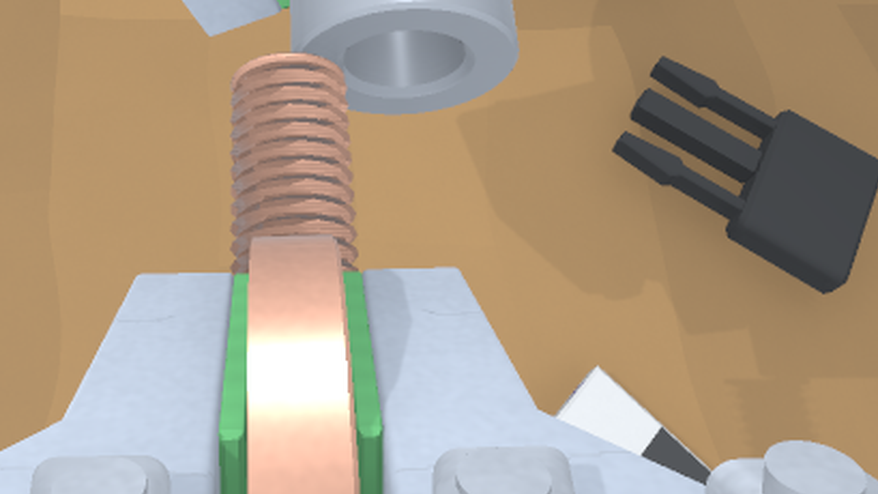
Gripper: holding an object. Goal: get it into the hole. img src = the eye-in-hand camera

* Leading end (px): [288, 78]
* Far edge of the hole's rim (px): [403, 94]
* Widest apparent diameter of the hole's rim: 123 px
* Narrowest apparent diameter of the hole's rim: 58 px
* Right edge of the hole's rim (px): [466, 63]
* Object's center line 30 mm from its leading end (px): [301, 456]
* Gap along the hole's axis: 0.2 mm
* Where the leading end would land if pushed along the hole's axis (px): [288, 76]
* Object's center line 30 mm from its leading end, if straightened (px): [293, 456]
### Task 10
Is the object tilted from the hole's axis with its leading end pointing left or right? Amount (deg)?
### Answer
Left, 1 degree
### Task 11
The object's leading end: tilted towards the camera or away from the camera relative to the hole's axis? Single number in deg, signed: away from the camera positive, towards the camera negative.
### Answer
0
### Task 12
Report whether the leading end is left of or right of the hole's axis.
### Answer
Left
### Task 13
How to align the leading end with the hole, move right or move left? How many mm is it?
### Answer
Right, 9.9 mm
